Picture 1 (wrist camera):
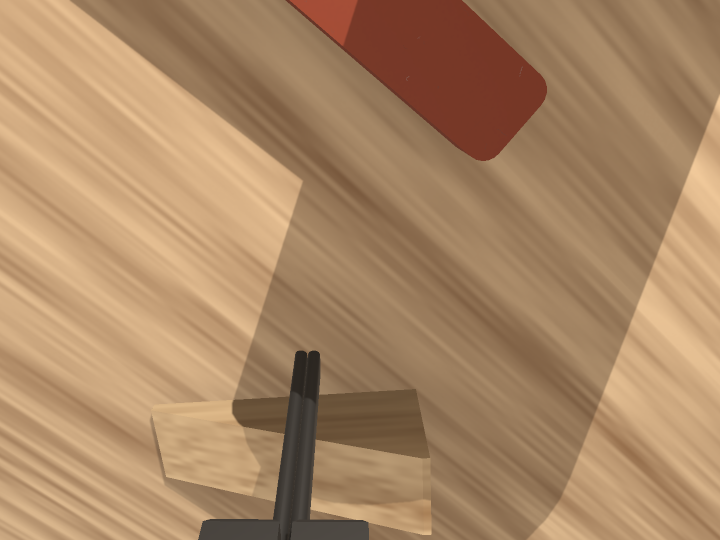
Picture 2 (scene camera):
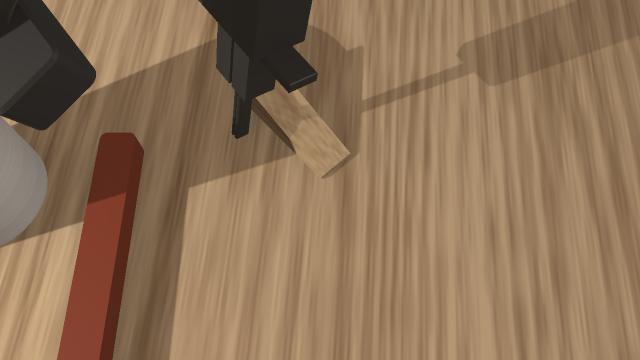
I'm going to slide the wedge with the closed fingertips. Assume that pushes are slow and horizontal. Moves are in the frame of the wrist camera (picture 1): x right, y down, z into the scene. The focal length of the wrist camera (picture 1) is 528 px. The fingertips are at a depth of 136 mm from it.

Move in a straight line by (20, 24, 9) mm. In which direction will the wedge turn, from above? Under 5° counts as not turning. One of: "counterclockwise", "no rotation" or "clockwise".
clockwise

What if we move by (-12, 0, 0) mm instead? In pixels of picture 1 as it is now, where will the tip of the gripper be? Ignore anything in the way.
(262, 362)

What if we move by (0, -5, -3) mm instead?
(306, 346)
